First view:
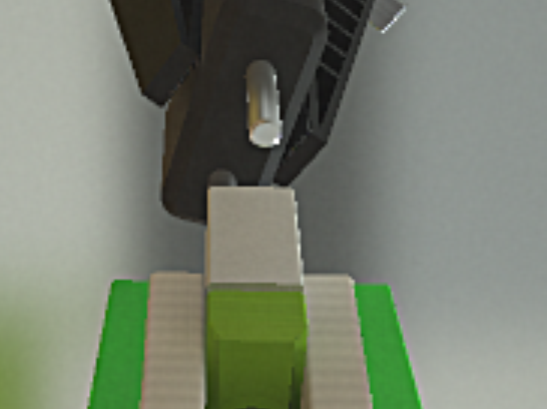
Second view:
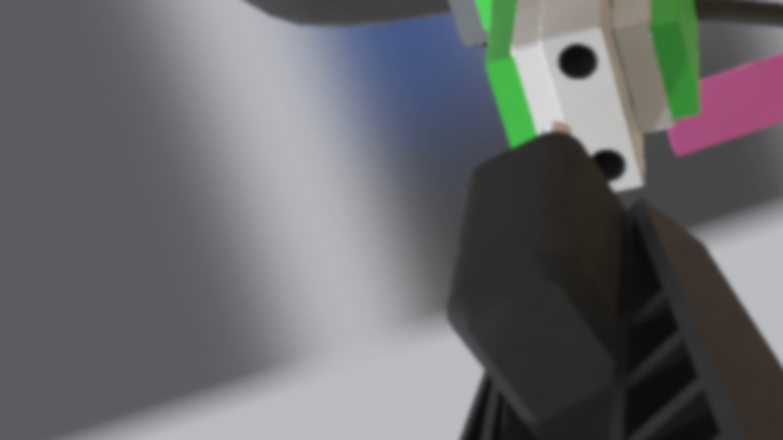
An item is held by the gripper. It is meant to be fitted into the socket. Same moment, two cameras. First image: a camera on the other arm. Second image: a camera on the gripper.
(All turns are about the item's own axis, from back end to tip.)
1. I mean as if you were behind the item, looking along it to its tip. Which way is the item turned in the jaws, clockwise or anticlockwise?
Clockwise

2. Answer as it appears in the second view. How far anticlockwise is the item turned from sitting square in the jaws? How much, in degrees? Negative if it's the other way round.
-20

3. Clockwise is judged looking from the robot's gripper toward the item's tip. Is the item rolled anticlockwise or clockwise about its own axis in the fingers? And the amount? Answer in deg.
20° clockwise
